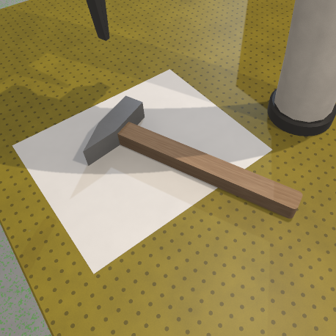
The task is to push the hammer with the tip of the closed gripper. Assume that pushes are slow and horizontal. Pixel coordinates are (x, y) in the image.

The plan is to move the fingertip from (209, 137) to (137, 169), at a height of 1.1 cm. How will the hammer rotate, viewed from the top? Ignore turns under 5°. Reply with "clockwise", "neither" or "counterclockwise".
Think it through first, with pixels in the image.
In the image, it goes mostly left.
The center of mass is at (126, 130).
The push's line passes below the center of mass.
Pushing left, below the center of mass, turns it clockwise.
Answer: clockwise
